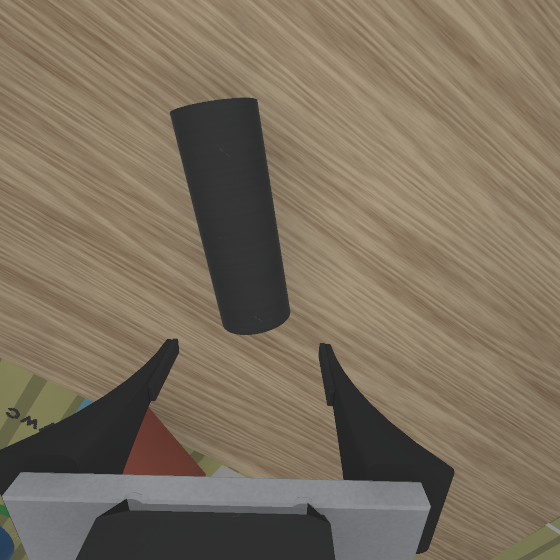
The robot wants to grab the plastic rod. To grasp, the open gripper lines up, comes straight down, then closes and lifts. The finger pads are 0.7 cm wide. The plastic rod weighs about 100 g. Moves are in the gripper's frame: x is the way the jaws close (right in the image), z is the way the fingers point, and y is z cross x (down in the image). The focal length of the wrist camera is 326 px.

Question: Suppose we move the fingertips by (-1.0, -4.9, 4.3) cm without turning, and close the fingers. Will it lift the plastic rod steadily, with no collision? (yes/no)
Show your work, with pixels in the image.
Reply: Open fingertips: (176, 204) and (297, 208)
Their height above the table: 2.1 cm
Way in: clear.
The fingers overlap it by 1.6 cm from their tips.
Width at the pads: 3.8 cm
Once gripped, the pads press on it about 15° from head-on.
Weight: about 100 g
Center of mass: (237, 224), 1.0 cm horizontally from the middle of where it's gripped
The pads can hold that.
Answer: yes

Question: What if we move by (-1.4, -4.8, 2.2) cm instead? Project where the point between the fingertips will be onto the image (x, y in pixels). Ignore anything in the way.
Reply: (219, 216)
